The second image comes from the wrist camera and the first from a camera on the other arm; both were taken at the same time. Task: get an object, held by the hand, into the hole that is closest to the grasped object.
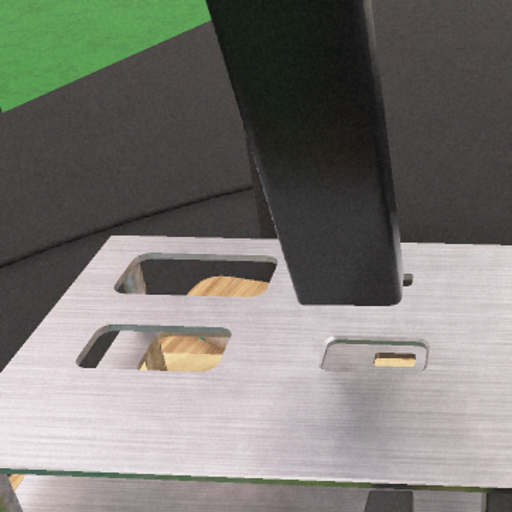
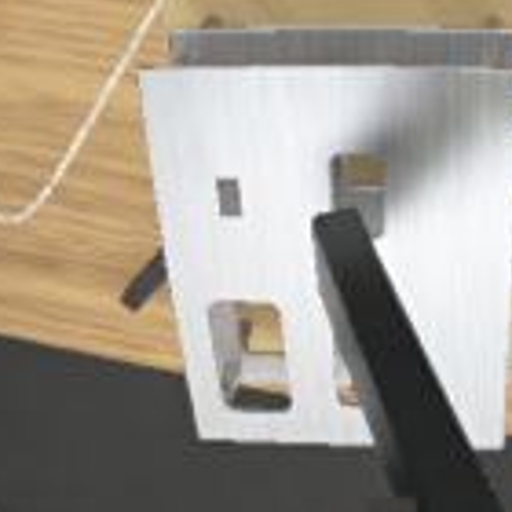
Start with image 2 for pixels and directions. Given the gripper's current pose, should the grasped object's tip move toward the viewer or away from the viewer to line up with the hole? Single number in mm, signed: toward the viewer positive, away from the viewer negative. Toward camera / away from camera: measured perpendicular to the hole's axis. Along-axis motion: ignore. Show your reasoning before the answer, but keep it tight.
Image 2: tip at (338, 252), hole at (356, 199)
Image 1: tip at (350, 284), hole at (374, 353)
Let g be the gap along the axis, d the offset away from image 2's camera, and s the offset to the right in image 2
s ≈ -1.5 mm
In image 2 it looks 11.4 mm out along the axis: 0.5 g + 0.86 d + 0.01 s = 11.4
In image 1 it looks 13.7 mm out along the axis: 0.79 g + 0.24 d - 0.56 s = 13.7
Solving: g = 14.9 mm, d = 4.6 mm
Answer: 4.6
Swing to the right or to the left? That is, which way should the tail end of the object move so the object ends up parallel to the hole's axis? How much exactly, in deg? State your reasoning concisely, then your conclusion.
Tip at (338, 252)
50 mm back along its center line: (405, 413)
If it were straight, that would be at (303, 419)
The difference has a component of 99.2 px to the right
At about 6.15 px/mm, that's 99.2 / 6.15 = 16.1 mm
Its tail end leans asin(16.1 / 50) = 19° that way, so its tip points to the left
Answer: 19° left
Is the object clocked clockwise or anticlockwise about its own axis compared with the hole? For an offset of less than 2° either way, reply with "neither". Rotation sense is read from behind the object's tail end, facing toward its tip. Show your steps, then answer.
Across its tip, its midline runs from (313, 257) to (362, 247)
Matched to the hole, that would run from (313, 256) to (362, 248)
So it's rolled about 1° anticlockwise
Answer: neither
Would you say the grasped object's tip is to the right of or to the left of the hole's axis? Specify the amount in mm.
1.5 mm left
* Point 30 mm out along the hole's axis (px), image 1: (365, 221)
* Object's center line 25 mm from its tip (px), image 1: (331, 192)
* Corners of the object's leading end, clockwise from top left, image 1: (302, 263), (404, 263), (401, 305), (295, 305)
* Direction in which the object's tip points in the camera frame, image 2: [-0.33, -0.56, 0.76]
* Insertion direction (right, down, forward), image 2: [0.00, -0.57, 0.82]
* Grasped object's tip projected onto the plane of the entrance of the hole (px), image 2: (346, 215)
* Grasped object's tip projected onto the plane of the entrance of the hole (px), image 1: (356, 345)
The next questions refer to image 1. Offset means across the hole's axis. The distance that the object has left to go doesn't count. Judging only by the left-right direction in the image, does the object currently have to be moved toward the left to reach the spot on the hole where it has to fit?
No
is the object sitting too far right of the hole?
no
